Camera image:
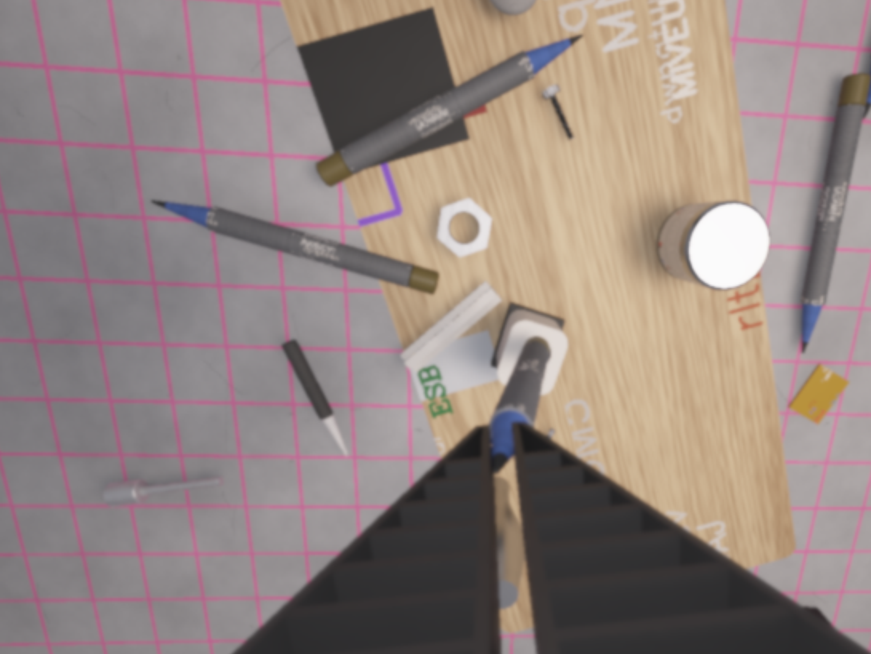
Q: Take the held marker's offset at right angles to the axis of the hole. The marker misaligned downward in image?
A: No
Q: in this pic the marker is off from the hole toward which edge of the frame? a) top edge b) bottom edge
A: a
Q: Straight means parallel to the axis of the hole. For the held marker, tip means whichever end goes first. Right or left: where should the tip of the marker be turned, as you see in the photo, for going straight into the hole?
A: left
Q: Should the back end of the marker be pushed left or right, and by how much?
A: Right, 9°
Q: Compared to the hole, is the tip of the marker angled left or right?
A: Right.
